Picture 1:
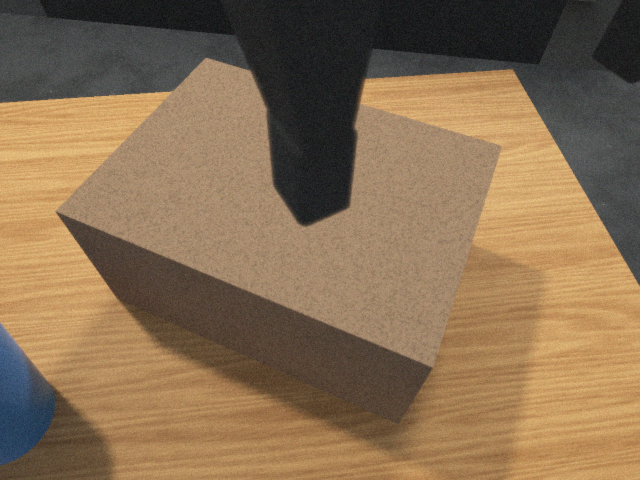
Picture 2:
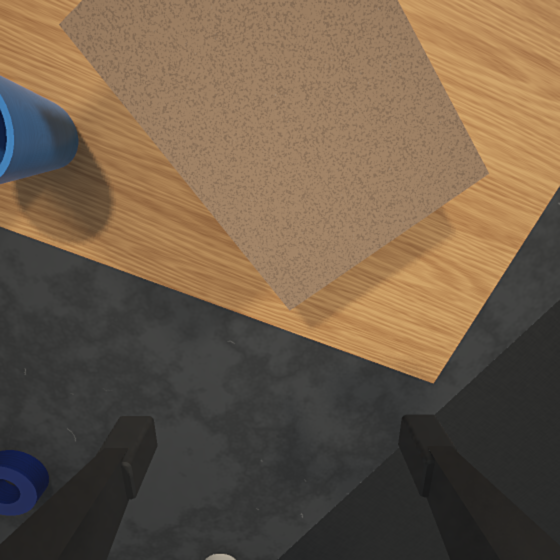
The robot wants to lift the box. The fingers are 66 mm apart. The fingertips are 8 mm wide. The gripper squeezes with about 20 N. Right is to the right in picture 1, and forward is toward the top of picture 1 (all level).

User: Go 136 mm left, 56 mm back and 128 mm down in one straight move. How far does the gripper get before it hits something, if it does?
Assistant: All the way
